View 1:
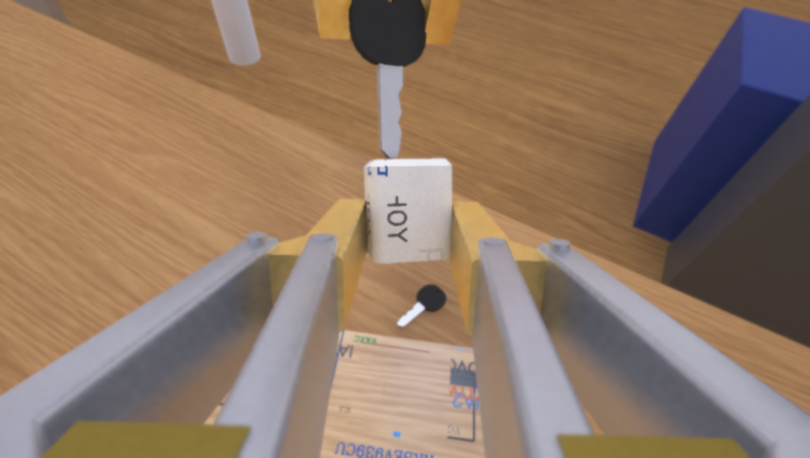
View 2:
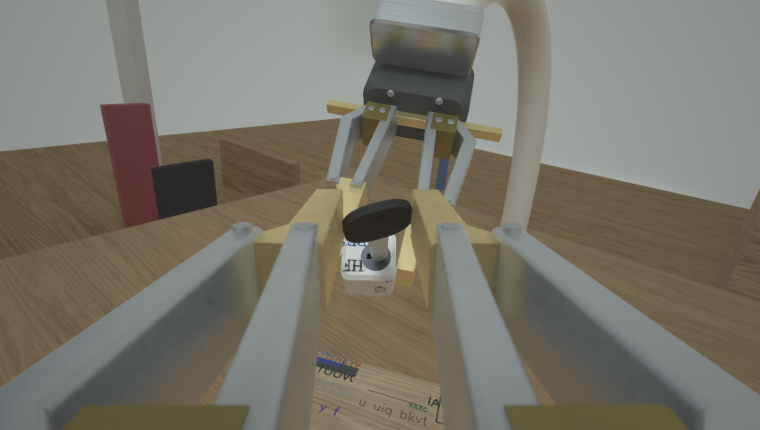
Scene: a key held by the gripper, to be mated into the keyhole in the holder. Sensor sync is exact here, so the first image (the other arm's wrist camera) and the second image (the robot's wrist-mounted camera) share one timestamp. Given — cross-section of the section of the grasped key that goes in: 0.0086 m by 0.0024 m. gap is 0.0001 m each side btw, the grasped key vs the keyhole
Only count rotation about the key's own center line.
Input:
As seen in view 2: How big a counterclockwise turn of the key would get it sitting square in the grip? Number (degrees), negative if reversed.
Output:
-16
